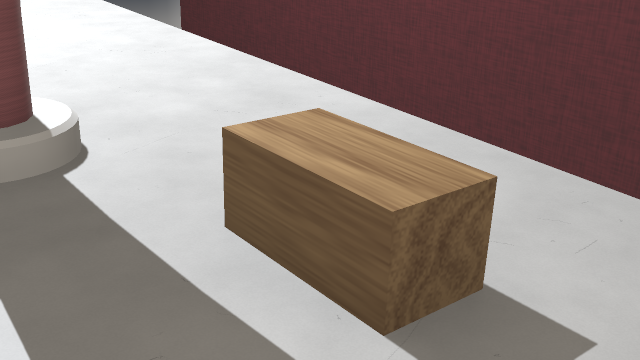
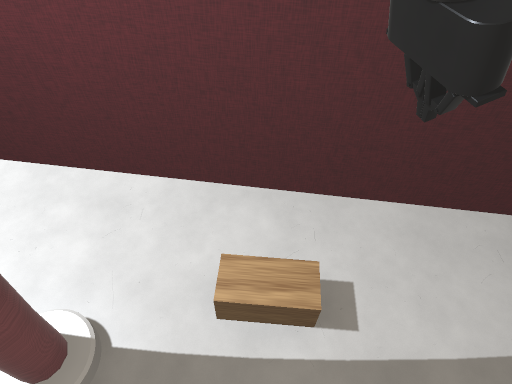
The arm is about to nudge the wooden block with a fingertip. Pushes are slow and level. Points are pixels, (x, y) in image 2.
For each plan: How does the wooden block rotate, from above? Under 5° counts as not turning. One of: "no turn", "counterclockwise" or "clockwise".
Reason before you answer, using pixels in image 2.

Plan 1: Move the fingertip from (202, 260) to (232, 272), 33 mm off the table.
Center of mass: (267, 290)
The line of the push goes through the center of mass.
That leaves almost no lever to turn it.
Answer: no turn
